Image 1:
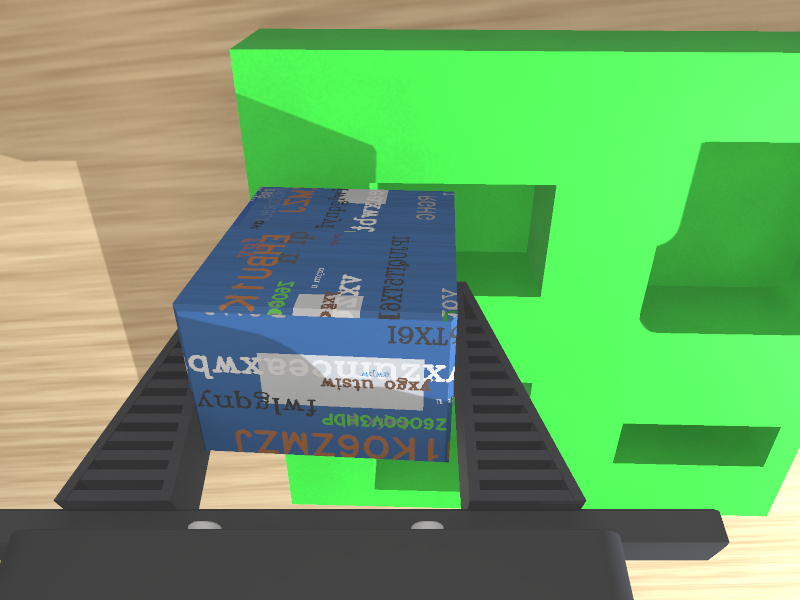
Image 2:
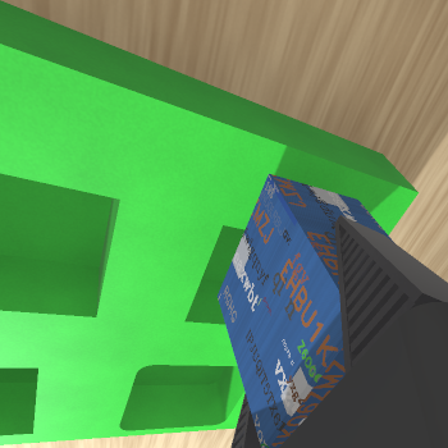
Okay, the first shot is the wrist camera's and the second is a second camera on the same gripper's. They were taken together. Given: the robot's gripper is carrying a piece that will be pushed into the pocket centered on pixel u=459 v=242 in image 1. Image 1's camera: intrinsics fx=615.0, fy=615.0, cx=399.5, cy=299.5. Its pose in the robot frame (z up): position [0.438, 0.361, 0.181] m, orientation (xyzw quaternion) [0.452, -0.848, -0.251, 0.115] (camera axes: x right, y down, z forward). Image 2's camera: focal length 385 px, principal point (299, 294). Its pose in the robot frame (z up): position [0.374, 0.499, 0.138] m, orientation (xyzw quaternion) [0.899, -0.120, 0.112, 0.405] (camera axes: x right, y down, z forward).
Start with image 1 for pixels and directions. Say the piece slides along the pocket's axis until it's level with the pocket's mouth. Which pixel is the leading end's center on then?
(362, 232)

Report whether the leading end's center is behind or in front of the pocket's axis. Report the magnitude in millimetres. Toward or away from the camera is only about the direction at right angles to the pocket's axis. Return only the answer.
in front, 2 mm

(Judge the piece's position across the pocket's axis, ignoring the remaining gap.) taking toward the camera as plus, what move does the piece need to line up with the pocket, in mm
-2 mm

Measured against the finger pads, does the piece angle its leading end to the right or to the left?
right

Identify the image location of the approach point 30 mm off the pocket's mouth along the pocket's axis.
(465, 303)

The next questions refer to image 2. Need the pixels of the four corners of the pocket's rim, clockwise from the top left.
(223, 225), (308, 243), (260, 327), (184, 321)

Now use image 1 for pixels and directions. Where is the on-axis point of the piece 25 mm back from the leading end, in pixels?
(345, 298)

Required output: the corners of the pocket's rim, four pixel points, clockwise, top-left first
(369, 182), (556, 185), (540, 297), (372, 294)

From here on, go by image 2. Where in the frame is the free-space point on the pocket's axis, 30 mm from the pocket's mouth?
(263, 346)

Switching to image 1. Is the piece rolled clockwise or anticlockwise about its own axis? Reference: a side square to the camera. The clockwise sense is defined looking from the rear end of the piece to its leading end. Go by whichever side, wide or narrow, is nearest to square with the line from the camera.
anticlockwise

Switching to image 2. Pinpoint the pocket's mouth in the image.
(244, 283)

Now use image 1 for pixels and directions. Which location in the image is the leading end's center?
(359, 248)

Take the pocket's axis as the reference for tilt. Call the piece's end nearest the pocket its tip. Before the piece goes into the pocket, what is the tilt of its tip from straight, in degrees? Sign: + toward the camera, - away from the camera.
-2°

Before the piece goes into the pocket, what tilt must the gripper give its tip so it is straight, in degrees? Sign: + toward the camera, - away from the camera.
+2°

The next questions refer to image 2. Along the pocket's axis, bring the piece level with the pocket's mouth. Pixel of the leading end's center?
(277, 231)

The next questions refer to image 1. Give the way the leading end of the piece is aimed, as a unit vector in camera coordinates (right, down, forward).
[0.07, -0.50, 0.86]

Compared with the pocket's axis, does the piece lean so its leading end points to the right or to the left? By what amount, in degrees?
right, 2°

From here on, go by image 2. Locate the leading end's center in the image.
(284, 247)

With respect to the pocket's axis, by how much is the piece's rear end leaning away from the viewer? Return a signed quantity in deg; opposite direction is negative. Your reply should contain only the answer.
-1

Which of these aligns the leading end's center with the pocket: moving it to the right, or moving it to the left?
left

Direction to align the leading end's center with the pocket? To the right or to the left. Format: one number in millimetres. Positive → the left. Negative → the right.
18
